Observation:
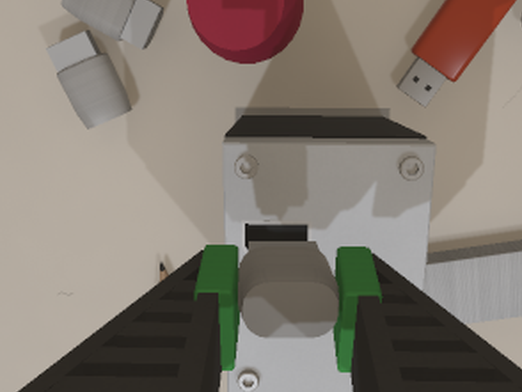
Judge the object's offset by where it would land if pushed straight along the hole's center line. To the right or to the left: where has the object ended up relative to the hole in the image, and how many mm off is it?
To the right, 1.3 mm
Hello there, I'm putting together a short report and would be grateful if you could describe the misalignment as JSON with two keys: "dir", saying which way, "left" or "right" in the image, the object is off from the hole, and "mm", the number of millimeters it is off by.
{"dir": "right", "mm": 1.3}
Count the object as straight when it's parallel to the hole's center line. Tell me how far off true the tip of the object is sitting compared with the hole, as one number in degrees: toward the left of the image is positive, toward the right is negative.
3.1°
